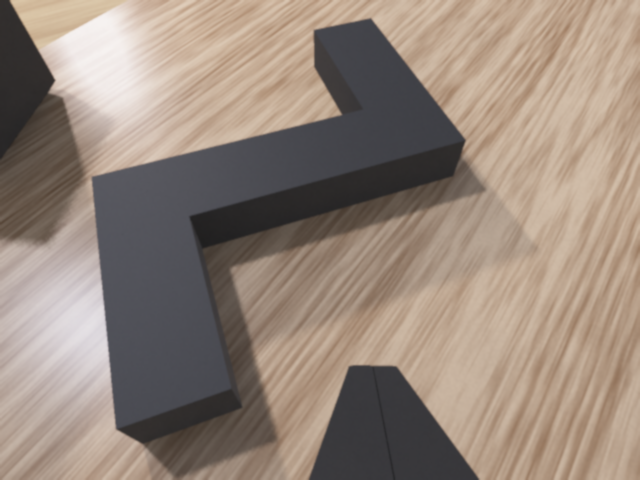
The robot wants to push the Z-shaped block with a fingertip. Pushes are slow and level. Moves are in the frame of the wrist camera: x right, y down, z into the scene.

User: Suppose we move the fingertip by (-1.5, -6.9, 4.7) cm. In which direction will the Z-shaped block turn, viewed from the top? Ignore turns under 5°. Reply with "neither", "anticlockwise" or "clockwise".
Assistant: anticlockwise

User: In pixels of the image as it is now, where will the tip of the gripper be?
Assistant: (306, 112)

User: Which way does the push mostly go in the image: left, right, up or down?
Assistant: up

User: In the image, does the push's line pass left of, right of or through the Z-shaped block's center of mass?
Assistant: Right of it

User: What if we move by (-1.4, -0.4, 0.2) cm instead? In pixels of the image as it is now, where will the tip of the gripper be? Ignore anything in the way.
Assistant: (304, 357)

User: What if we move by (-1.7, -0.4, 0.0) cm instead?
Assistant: (290, 361)

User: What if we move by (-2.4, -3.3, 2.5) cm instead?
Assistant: (267, 223)
